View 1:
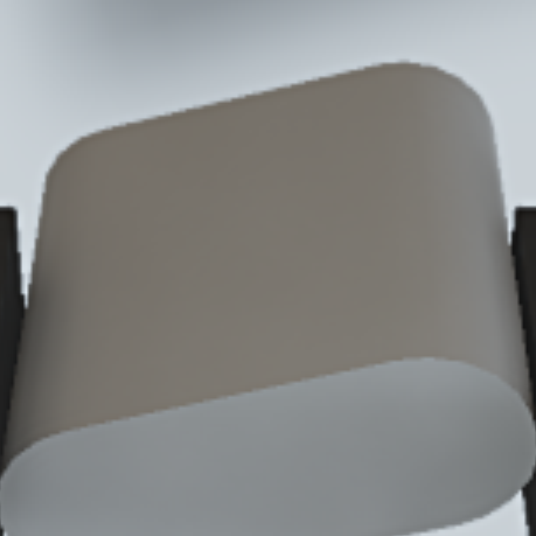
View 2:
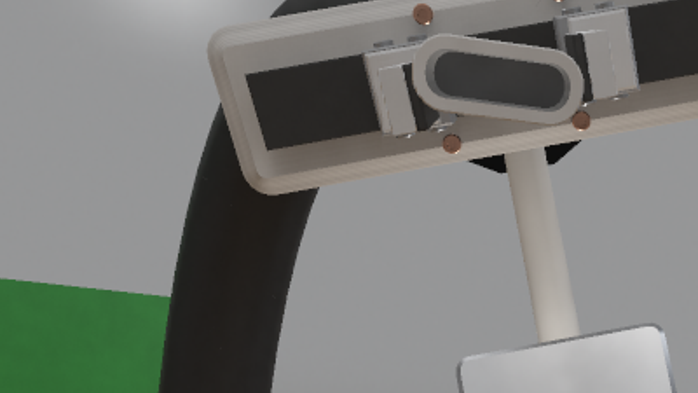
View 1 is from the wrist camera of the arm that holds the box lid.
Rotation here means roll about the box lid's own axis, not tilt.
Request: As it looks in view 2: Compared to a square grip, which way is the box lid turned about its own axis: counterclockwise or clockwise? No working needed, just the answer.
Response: clockwise
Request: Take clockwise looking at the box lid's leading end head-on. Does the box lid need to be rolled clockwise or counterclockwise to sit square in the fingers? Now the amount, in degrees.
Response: 17° counterclockwise
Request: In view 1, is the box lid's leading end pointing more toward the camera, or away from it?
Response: away
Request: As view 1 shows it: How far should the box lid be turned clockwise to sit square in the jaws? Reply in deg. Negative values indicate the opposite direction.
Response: 17
